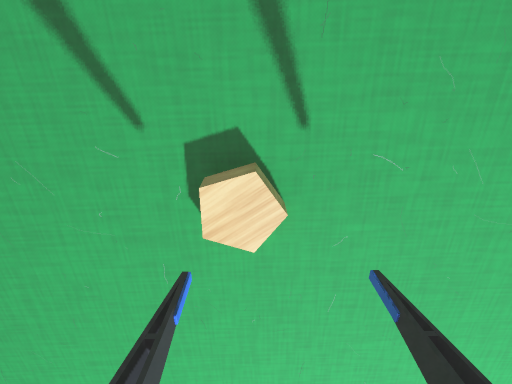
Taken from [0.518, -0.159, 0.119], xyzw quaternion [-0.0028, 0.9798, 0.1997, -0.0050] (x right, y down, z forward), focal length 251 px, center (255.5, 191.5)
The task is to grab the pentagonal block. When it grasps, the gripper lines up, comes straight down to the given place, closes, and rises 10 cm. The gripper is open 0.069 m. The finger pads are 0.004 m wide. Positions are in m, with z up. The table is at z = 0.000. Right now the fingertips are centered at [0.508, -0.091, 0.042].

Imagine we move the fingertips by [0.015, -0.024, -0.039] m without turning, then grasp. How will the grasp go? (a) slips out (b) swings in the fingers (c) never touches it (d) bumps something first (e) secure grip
e

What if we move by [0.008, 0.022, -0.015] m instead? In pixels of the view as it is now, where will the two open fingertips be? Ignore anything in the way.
[185, 290] and [330, 289]

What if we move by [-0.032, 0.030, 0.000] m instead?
[271, 330] and [429, 328]

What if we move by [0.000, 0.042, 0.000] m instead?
[200, 348] and [352, 347]

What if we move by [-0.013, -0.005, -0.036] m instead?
[231, 219] and [365, 218]

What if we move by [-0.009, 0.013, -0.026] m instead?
[223, 259] and [360, 258]

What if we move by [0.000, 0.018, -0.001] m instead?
[195, 307] and [359, 305]

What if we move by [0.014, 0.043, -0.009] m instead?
[175, 332] and [317, 331]
